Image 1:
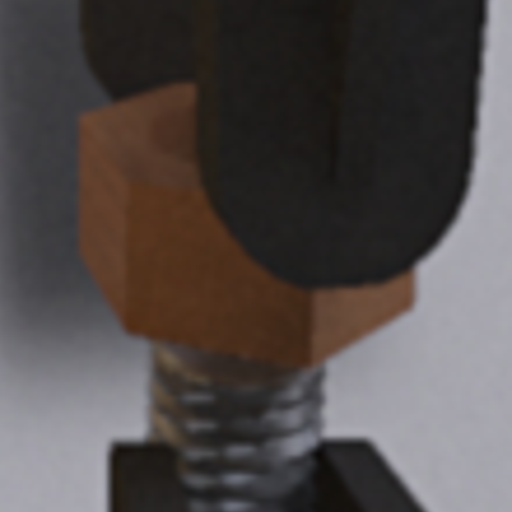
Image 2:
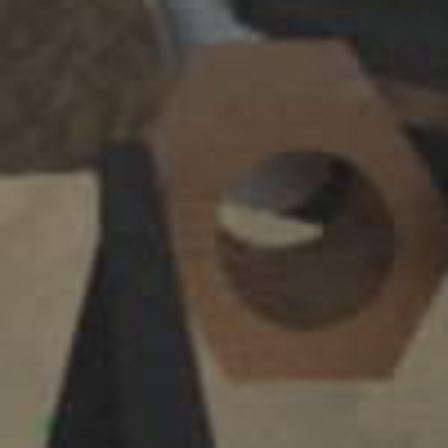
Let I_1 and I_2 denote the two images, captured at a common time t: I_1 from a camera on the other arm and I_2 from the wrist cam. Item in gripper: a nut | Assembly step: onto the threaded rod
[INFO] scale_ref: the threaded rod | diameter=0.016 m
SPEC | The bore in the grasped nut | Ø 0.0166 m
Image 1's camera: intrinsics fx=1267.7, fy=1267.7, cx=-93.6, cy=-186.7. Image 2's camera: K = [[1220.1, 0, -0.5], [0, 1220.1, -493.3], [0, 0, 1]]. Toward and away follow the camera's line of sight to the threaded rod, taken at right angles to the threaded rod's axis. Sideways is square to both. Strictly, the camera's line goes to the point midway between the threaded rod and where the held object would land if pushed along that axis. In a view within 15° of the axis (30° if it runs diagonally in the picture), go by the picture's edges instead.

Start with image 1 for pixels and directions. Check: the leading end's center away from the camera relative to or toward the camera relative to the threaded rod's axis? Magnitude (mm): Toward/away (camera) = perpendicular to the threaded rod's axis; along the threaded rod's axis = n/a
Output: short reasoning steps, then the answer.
Image 1: leading end at (238, 281), threaded rod at (235, 334)
Image 2: leading end at (274, 164), threaded rod at (264, 142)
Let g be the gap along the axis, d the offset away from image 1's camera, and s the offset to the right in image 1
s ≈ 0.2 mm
In image 1 it looks 4.5 mm out along the axis: 0.88 g + 0.48 d = 4.5
In image 2 it looks 2.2 mm out along the axis: 0.46 g - 0.61 d - 0.65 s = 2.2
Solving: g = 5.1 mm, d = 0.0 mm
Final answer: 0.0 mm
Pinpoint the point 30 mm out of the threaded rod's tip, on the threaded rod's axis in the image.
(241, 12)
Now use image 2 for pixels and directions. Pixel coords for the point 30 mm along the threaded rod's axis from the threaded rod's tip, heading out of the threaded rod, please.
(336, 320)
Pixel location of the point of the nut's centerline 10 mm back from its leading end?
(296, 218)
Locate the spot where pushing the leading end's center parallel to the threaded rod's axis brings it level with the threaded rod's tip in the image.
(264, 140)
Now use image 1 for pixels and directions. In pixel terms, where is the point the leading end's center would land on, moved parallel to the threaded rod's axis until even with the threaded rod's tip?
(237, 334)
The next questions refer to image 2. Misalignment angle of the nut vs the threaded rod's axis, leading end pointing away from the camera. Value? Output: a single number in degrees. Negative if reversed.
0
